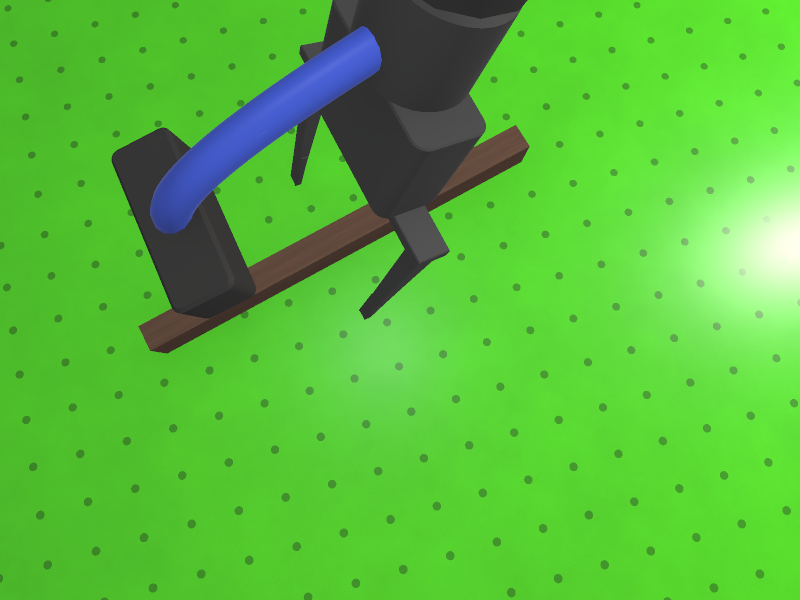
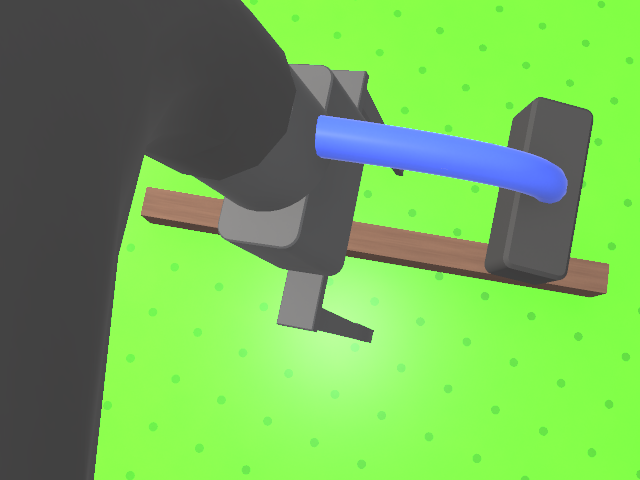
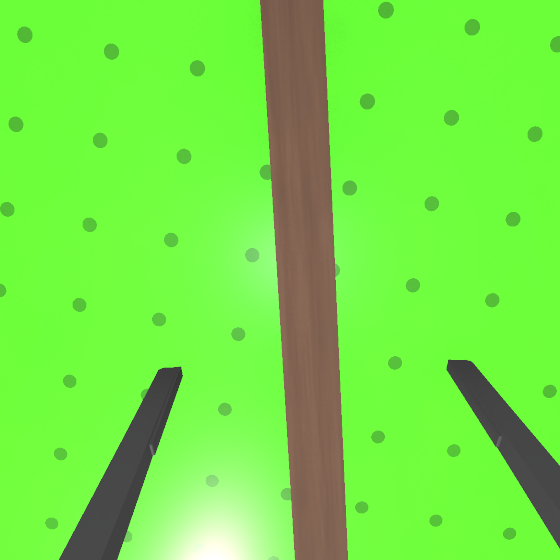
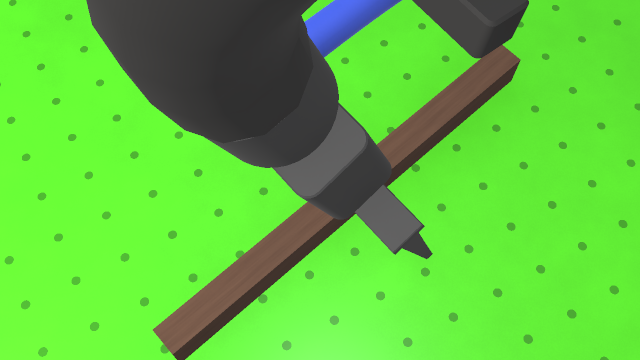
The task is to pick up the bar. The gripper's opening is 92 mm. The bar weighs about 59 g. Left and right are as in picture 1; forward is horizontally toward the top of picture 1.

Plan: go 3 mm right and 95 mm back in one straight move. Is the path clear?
No.
